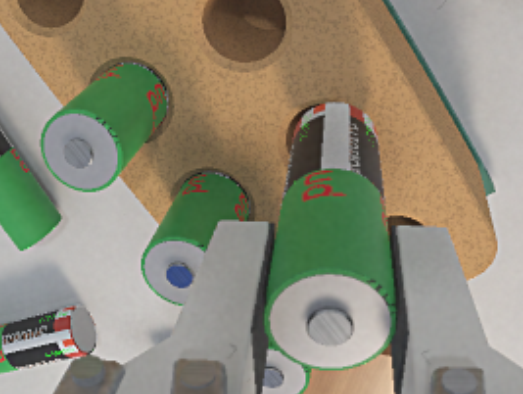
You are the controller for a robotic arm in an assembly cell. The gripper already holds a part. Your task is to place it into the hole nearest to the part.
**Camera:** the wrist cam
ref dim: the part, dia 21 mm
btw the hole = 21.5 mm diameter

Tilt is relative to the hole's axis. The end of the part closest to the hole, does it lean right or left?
It leans left.
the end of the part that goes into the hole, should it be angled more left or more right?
right
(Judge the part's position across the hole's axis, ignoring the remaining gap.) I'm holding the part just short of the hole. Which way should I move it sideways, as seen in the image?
Left.
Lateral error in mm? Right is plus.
2 mm
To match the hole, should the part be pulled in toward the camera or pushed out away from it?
Pushed out
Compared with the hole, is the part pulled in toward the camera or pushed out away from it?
Pulled in
